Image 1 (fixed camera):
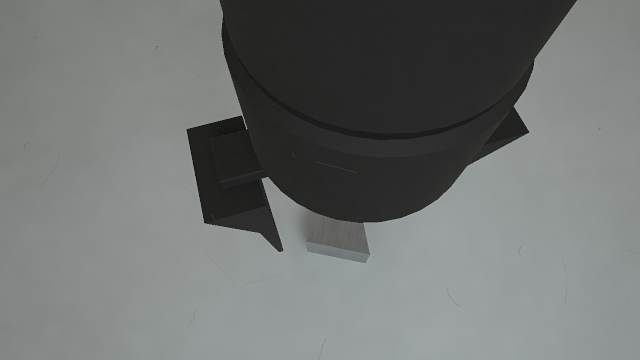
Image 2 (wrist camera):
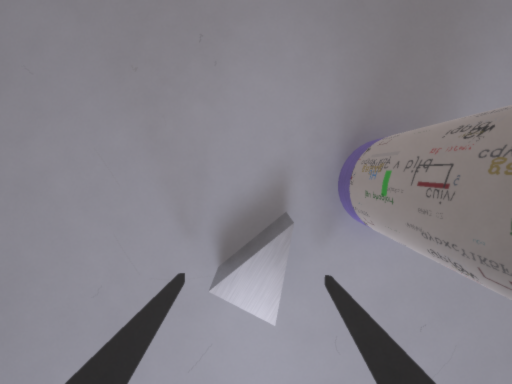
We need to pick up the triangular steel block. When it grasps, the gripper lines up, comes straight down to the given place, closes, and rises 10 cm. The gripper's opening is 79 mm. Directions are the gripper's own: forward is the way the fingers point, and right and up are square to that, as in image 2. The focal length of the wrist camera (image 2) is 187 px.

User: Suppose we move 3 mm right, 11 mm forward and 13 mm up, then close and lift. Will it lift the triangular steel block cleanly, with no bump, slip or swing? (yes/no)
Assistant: yes
